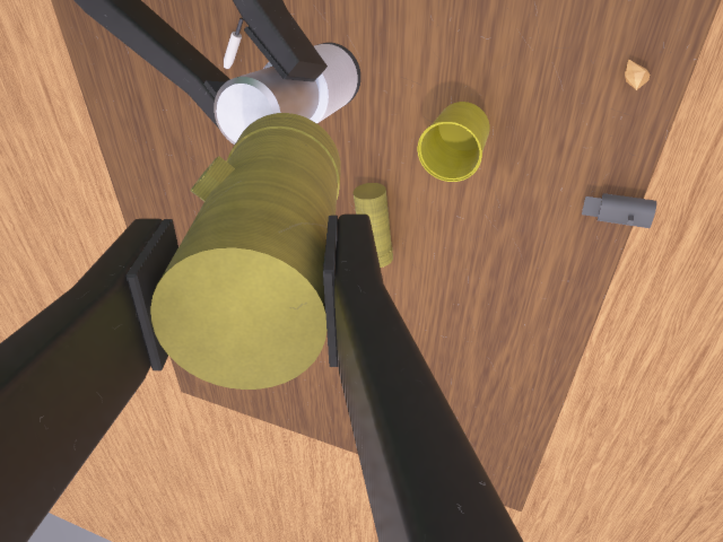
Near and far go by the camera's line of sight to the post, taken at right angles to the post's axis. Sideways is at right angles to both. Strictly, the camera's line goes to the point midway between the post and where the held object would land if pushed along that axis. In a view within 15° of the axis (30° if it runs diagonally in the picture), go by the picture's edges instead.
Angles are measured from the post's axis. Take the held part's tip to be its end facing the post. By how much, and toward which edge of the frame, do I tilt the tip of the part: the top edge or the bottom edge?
11° toward the bottom edge
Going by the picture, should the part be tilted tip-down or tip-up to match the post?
tip-down
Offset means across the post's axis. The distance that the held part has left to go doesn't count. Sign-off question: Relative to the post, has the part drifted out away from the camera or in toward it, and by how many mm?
In toward the camera, 9.9 mm
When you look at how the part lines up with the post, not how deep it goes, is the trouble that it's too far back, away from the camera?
No
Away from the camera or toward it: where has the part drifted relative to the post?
Toward it
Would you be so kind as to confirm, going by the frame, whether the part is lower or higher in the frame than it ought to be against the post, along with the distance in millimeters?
Lower, 21.7 mm
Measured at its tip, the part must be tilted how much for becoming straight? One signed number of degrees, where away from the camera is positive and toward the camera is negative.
-10°
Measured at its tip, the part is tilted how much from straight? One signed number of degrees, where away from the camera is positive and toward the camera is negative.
+10°
